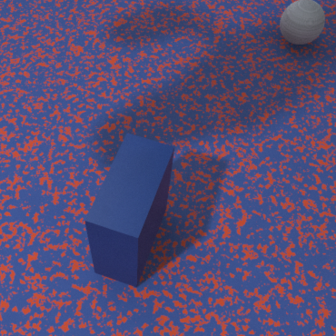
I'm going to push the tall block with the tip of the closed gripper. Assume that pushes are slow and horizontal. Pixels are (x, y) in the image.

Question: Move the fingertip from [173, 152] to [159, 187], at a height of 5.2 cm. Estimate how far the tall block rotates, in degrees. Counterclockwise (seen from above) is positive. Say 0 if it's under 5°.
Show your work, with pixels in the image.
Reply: In the image, it goes mostly down.
The center of mass is at [132, 213]. Projected to the push's height, it's at [132, 205].
The push's line passes right of the center of mass.
Pushing down, right of the center of mass, turns it clockwise.
Answer: -15
